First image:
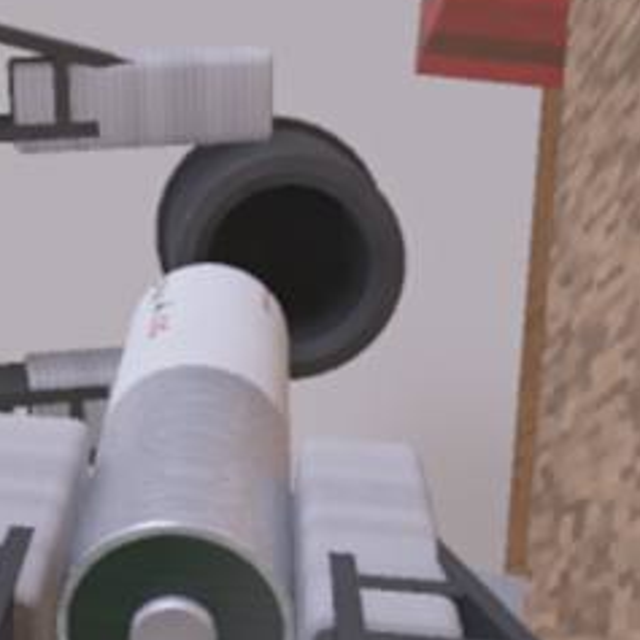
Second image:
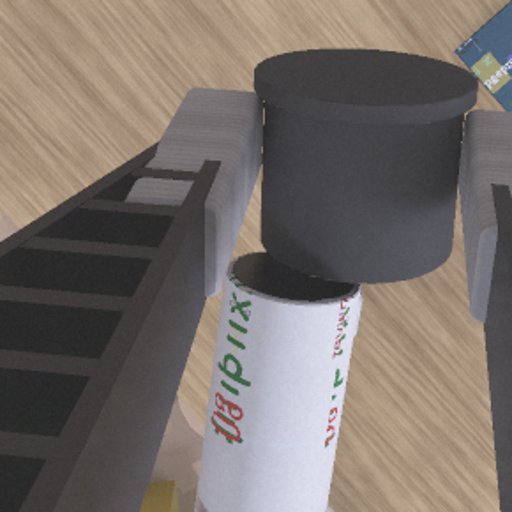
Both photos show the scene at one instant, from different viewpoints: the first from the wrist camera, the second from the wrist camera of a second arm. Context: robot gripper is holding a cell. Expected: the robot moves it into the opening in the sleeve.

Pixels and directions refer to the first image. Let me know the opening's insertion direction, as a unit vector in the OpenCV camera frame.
[0.00, -0.29, 0.96]
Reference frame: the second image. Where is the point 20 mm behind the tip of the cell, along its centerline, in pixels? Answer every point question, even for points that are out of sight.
[274, 411]
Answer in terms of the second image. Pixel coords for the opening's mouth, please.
[355, 240]
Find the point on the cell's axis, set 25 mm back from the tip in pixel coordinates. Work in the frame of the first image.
[198, 422]
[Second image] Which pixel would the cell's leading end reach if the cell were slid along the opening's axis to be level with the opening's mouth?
[294, 266]
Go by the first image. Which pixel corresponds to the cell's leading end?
[208, 338]
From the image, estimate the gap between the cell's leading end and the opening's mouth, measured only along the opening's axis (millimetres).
1.2 mm
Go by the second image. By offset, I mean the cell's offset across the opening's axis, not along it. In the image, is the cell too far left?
Yes
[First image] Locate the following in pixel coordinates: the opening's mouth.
[289, 269]
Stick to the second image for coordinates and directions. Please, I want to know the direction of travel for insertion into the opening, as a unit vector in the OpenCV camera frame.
[0.05, -0.96, -0.26]
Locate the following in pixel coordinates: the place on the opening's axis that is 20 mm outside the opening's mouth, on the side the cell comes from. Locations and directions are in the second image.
[348, 364]
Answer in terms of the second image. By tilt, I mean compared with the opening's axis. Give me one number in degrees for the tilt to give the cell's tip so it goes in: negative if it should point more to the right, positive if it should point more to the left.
+5°
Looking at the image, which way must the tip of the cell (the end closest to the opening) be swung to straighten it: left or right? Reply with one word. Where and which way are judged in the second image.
left
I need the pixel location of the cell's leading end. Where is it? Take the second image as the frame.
[293, 274]
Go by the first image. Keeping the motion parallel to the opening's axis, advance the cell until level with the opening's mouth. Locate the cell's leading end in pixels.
[207, 336]
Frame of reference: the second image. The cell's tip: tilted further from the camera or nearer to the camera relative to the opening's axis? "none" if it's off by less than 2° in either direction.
Further
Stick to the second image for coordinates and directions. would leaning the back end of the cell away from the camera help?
yes
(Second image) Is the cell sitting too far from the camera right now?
No
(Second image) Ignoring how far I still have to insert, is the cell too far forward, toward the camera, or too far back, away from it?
It's too far forward.
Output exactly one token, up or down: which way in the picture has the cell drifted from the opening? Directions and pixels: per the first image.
down
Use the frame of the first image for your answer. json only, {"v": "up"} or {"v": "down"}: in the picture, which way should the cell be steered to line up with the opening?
{"v": "up"}
